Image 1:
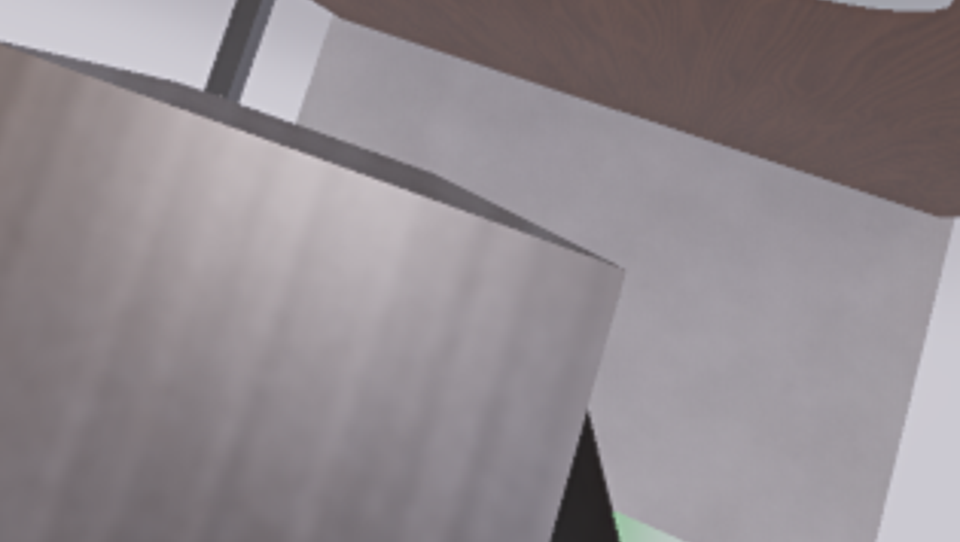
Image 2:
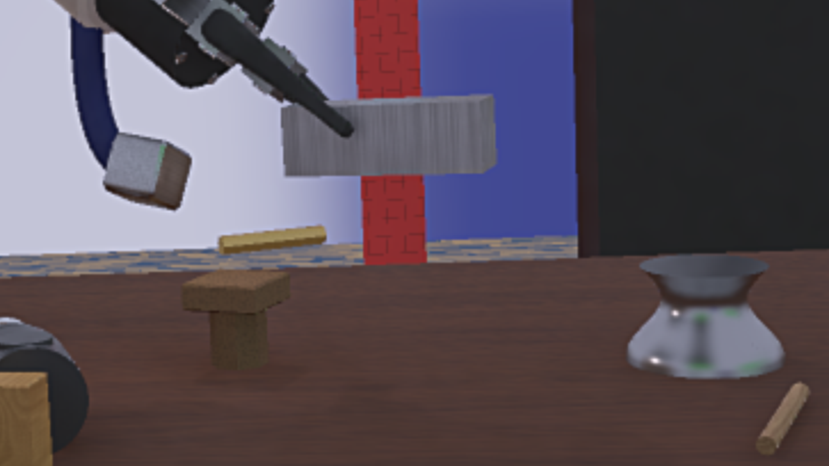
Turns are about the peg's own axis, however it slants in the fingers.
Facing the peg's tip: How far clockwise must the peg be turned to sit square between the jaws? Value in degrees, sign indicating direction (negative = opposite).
+19.3

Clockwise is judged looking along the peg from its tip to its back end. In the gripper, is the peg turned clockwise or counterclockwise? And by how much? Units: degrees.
Counterclockwise, 19.3°

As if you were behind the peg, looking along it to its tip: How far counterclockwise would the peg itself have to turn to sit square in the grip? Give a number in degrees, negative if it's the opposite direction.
+19.3

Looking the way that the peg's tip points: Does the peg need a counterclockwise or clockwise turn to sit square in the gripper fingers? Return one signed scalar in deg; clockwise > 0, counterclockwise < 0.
-19.3
